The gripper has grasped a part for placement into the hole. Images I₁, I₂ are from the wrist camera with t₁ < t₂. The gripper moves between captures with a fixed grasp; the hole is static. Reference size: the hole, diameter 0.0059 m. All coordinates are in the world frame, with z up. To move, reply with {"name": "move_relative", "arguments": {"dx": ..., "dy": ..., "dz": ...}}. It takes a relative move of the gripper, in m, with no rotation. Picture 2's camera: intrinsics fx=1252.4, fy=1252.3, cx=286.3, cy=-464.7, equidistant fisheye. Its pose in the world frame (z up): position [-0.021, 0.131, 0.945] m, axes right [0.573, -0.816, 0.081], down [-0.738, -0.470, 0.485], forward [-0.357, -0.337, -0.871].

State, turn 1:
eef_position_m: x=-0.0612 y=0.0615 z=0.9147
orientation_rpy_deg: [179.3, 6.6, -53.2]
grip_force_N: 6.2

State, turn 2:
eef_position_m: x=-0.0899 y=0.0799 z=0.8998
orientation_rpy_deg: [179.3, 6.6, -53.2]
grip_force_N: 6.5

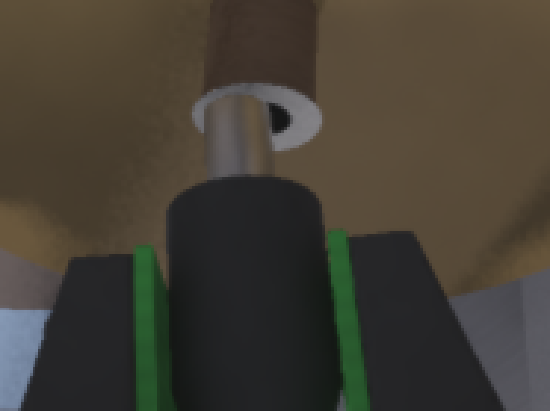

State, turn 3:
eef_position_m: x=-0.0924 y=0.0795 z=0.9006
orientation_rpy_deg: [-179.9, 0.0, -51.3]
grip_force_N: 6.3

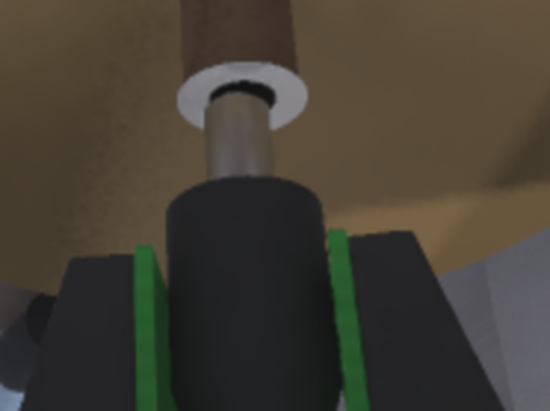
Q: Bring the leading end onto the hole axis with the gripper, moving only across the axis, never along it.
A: {"name": "move_relative", "arguments": {"dx": -0.0014, "dy": -0.0017, "dz": 0.0000}}
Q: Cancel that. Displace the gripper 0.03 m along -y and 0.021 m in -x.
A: {"name": "move_relative", "arguments": {"dx": -0.0210, "dy": -0.0300, "dz": 0.0000}}
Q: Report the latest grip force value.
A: 6.3 N
